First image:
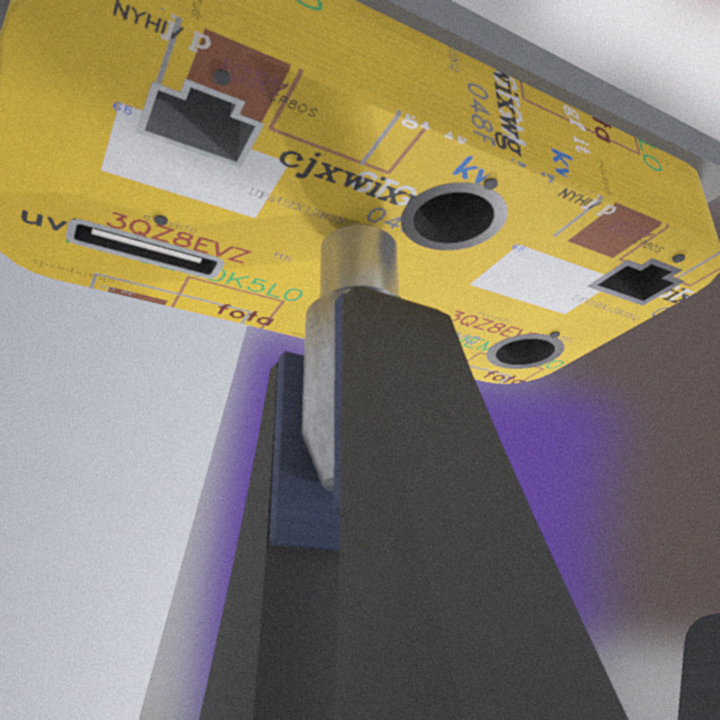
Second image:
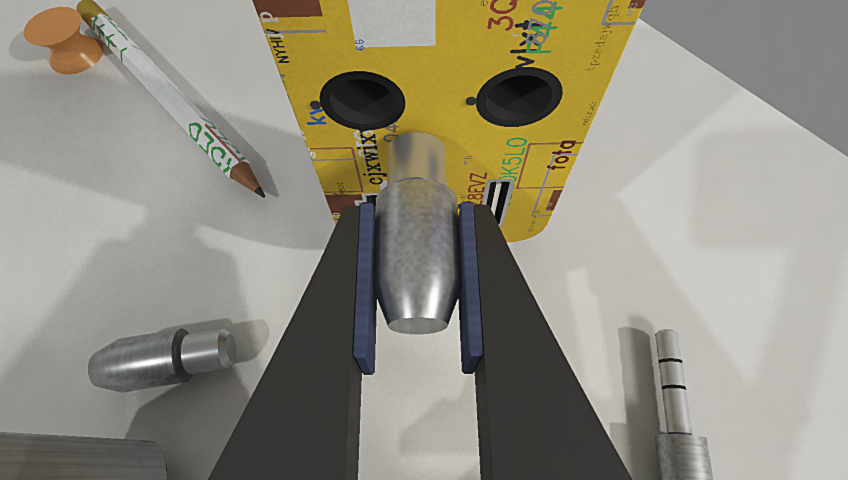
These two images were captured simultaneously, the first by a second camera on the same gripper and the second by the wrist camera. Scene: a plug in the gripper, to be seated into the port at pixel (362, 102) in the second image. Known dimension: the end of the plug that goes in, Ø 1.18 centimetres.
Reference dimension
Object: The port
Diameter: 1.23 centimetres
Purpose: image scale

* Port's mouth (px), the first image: (453, 218)
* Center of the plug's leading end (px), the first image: (358, 239)
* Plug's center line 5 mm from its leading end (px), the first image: (359, 266)
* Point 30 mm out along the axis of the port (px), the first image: (470, 400)
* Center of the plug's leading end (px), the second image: (416, 143)
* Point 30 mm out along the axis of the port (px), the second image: (355, 246)
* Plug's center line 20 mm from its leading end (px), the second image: (417, 229)
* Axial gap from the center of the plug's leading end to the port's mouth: 1.3 mm
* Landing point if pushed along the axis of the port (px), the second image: (416, 138)
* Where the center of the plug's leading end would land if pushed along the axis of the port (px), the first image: (358, 233)
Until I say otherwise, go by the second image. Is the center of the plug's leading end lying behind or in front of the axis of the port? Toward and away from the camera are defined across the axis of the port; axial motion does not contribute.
Behind
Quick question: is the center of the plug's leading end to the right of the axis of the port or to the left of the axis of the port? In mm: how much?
10.7 mm right
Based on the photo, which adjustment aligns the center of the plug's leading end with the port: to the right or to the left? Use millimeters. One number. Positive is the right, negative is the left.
-10.7
